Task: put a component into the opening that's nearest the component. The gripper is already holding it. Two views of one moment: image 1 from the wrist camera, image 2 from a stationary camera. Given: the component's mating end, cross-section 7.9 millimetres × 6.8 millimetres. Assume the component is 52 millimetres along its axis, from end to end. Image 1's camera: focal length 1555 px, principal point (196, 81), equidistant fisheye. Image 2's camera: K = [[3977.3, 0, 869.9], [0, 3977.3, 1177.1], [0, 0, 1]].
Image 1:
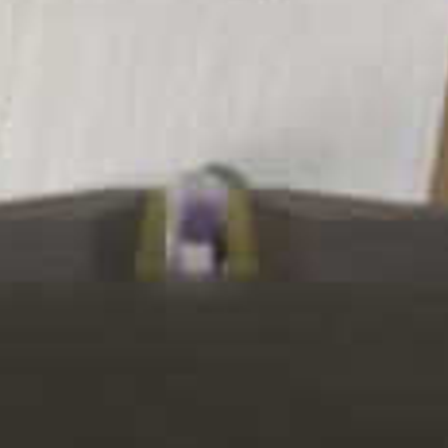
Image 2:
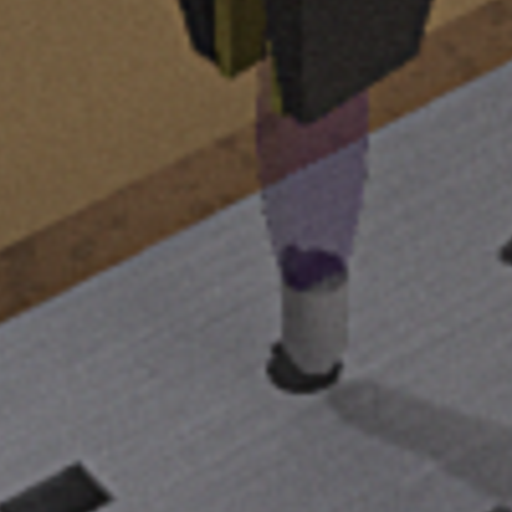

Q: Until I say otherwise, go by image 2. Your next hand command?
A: Tilt the component's back end 5° left, pivoting on its tip. Roll it 3° clockwise, as seen from its back end. Shift the component 1.2 mm left and 2.4 mm away from the camera. Then guide it straight in.
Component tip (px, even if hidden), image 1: (196, 194)
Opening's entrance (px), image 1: (217, 196)
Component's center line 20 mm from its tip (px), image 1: (196, 230)
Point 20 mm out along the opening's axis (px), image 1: (230, 219)
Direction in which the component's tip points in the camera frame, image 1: [0.00, -0.12, 0.99]
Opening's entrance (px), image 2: (304, 368)
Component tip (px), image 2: (315, 362)
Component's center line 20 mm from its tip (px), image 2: (313, 211)
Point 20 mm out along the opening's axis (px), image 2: (284, 220)
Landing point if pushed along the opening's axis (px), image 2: (318, 383)
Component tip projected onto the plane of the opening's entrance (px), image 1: (195, 190)
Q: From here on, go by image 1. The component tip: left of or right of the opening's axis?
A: Left
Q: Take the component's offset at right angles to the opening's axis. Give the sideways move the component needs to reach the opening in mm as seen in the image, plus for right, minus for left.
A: +2.6 mm
